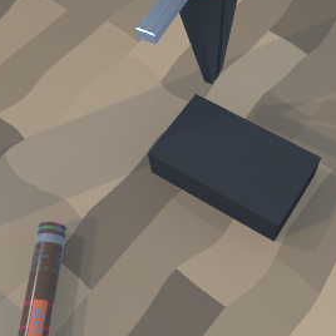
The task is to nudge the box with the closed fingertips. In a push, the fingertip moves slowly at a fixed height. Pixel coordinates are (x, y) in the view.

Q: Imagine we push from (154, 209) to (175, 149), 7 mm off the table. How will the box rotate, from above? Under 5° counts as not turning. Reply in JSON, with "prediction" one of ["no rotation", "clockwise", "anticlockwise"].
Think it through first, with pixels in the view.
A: In the view, it goes mostly up.
The center of mass is at (233, 165).
The push's line passes left of the center of mass.
Pushing up, left of the center of mass, turns it clockwise.
Answer: {"prediction": "clockwise"}
